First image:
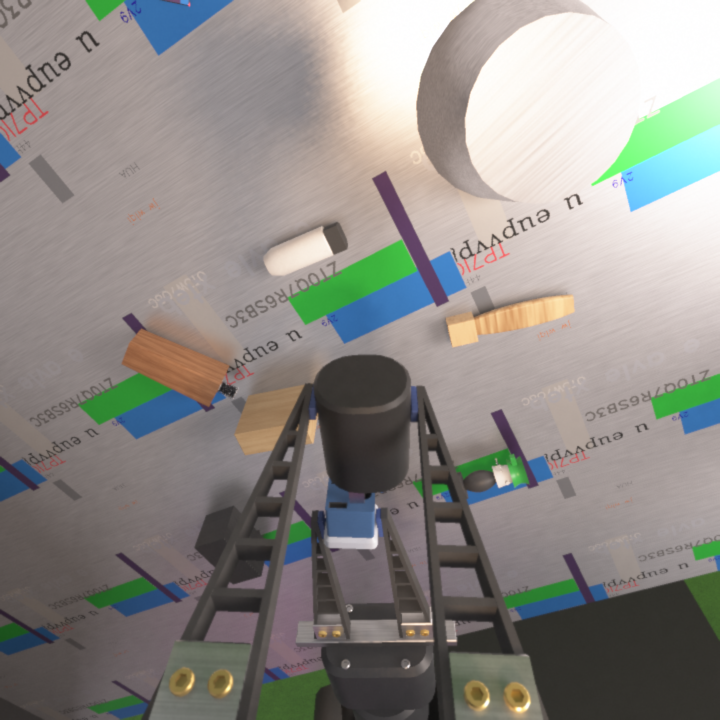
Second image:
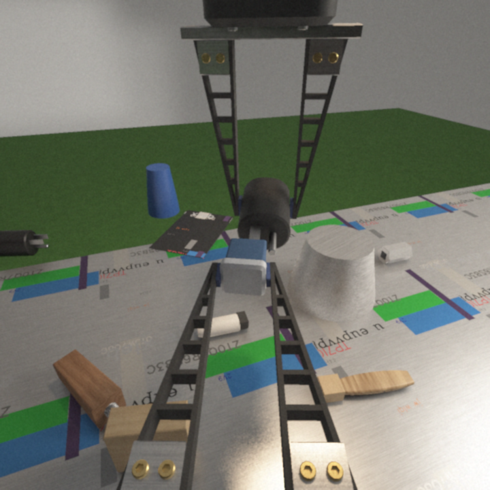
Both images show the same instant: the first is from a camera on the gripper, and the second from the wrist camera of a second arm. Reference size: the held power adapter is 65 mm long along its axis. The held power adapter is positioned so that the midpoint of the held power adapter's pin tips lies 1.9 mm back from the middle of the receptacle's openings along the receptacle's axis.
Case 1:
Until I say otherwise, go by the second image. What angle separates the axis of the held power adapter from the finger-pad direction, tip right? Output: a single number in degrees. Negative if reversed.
+2
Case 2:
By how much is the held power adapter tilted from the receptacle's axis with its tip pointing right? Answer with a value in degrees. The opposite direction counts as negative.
+3
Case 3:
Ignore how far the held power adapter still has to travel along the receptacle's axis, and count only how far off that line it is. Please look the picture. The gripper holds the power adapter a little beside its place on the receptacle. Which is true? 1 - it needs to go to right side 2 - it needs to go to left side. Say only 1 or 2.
2
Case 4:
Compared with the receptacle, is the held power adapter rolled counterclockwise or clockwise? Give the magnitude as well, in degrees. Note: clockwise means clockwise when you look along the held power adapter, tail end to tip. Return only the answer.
Counterclockwise, 2°
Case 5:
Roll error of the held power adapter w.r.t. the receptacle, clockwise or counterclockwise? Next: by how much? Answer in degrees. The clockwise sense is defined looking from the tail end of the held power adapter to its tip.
Counterclockwise, 2°
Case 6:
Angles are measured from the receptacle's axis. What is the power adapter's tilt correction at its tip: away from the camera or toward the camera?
The tip needs 4° toward the camera.
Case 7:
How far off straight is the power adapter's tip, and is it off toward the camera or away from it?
4°, away from the camera
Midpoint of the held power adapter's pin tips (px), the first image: [369, 489]
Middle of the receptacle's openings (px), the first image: [350, 493]
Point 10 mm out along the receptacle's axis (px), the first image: [350, 478]
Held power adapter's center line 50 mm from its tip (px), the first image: [363, 409]
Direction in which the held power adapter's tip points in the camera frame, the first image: [0.05, 0.76, 0.65]
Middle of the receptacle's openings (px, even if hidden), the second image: [248, 251]
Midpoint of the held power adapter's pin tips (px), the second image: [262, 252]
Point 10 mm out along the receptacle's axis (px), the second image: [250, 242]
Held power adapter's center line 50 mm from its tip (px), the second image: [265, 205]
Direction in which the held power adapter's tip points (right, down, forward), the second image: [-0.09, 0.65, -0.76]
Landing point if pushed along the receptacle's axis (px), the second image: [262, 254]
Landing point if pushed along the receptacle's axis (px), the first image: [369, 492]
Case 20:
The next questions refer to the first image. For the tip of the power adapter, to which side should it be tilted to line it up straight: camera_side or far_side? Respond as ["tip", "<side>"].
["tip", "camera_side"]
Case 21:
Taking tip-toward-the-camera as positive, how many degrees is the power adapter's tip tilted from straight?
-4 degrees
